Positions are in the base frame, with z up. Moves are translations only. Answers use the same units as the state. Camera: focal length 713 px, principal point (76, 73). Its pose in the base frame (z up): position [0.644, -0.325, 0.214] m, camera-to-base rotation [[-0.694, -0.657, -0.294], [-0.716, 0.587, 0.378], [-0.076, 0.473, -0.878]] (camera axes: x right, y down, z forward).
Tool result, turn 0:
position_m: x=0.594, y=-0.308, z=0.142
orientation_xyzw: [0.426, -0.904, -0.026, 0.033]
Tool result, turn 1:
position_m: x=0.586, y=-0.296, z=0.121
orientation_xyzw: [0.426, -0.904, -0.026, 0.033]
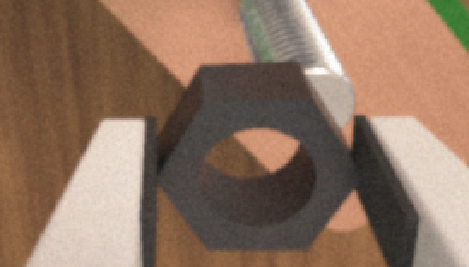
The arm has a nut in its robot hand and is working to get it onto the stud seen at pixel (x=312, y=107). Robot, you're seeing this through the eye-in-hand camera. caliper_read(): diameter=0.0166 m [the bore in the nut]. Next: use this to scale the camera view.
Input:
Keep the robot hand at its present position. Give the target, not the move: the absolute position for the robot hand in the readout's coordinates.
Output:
x=0.586, y=-0.296, z=0.121
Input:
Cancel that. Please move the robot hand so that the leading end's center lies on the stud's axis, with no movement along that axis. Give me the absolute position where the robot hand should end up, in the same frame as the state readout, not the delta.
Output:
x=0.574, y=-0.304, z=0.121
